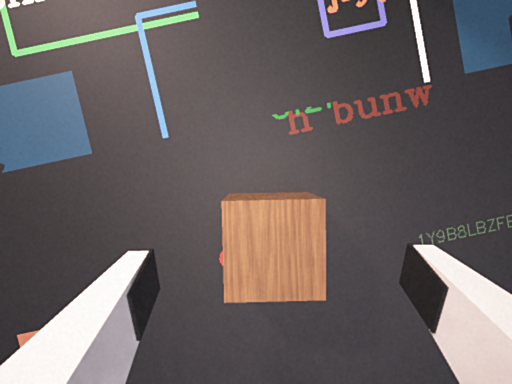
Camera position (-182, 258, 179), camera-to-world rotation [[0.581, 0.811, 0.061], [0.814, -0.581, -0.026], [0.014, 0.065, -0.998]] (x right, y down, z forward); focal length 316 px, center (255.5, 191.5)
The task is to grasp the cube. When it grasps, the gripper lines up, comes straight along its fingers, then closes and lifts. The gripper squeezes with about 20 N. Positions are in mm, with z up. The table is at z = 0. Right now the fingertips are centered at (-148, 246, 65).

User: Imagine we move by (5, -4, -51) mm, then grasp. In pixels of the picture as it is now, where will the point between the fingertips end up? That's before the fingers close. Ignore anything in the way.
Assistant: (270, 248)

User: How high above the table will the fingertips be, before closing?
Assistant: 14 mm

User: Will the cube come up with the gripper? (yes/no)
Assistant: yes

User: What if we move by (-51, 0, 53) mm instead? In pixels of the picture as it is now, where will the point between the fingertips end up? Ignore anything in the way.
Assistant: (151, 135)

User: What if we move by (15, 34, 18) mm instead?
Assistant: (402, 260)

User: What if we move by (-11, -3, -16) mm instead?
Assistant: (255, 238)

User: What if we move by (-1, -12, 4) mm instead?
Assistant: (252, 286)

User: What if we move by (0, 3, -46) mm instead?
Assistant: (277, 235)

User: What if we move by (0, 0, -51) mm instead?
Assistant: (271, 237)

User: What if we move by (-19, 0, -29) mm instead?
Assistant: (251, 214)
